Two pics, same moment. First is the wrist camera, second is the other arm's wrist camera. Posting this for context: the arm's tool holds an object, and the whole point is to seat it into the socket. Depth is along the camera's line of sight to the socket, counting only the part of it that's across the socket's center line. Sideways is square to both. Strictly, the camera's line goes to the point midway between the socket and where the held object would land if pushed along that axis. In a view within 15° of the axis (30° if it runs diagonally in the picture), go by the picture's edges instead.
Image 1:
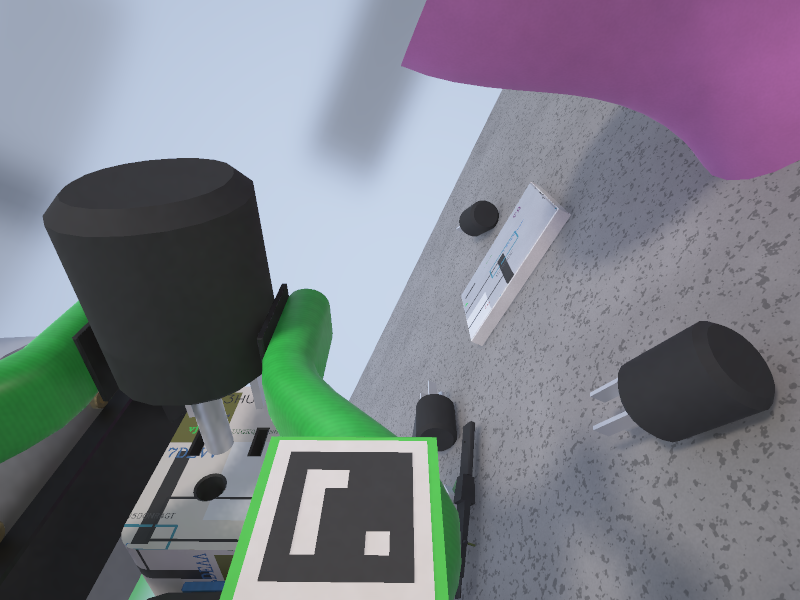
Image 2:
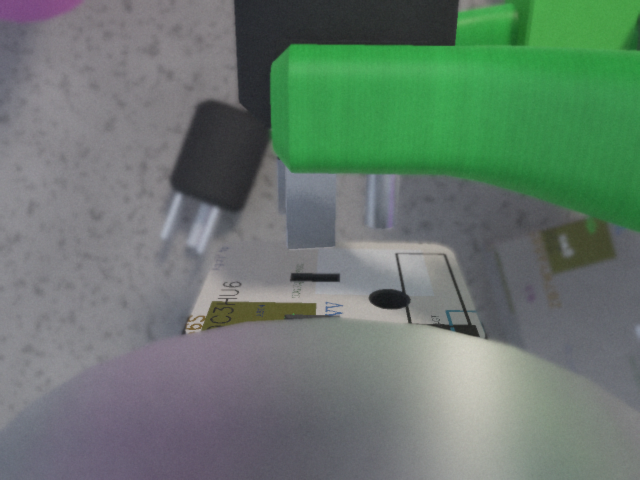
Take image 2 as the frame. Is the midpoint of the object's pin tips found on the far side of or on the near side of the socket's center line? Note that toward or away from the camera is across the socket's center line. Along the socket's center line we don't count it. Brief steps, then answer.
Image 2: leading end at (340, 227), socket at (349, 298)
Image 1: leading end at (225, 421), socket at (220, 461)
Let g be the gap along the axis, d the offset away from image 2's camera, and s the offset to the right in image 2
s ≈ -1.5 mm
In image 2 it looks 10.0 mm out along the axis: 0.87 g + 0.49 d = 10.0
In image 1 it looks 3.0 mm across the axis (right is positive): 0.83 d - 0.55 s = 3.0
Solving: g = 10.0 mm, d = 2.6 mm
Answer: Far side
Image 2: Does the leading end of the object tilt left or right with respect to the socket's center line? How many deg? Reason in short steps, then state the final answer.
Leading end at (340, 227)
20 mm back along its center line: (343, 84)
If it were straight, that would be at (343, 84)
The difference has a component of 0.0 px right
At about 7.74 px/mm, that's 0.0 / 7.74 = 0.0 mm
Its back end leans asin(0.0 / 20) = 0° that way
Answer: 0 degrees
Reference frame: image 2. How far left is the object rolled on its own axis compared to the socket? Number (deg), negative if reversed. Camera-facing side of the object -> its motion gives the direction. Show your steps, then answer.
Across its leading end, its midline runs from (282, 230) to (396, 224)
Matched to the socket, that would run from (282, 226) to (397, 228)
So it's rolled about 10° right
Answer: -10
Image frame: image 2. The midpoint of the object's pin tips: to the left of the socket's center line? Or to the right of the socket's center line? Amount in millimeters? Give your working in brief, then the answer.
Leading end at (340, 227), socket at (349, 298)
Gap along the axis ≈ 10.0 mm
Pushed straight in, it lands at (338, 289)
Its miss has a component of 10.3 px left
Scale that way ≈ 6.8 px/mm
Offset = 10.3 / 6.8 = 1.5 mm
Answer: 1.5 mm left
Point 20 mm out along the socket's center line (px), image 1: (196, 388)
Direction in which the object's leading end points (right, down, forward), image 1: [0.00, 0.84, 0.54]
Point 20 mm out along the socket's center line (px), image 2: (352, 165)
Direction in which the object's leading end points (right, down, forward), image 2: [-0.01, 0.91, 0.42]
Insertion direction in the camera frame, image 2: [-0.01, 0.91, 0.42]
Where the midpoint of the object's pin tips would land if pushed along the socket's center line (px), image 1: (236, 455)
